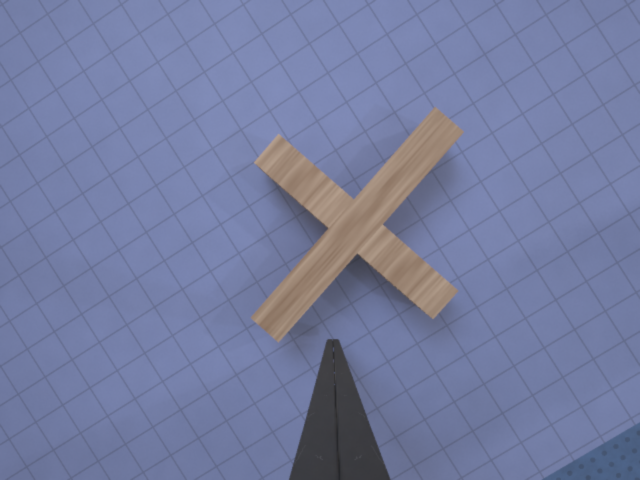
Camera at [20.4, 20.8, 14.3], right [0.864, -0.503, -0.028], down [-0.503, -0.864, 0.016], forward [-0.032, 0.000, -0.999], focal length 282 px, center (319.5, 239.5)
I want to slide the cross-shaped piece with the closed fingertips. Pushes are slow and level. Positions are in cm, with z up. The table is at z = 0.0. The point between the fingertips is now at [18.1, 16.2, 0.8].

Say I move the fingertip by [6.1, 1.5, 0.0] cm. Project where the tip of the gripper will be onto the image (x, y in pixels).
[428, 251]

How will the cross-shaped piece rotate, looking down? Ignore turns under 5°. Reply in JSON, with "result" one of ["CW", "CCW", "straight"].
{"result": "CCW"}
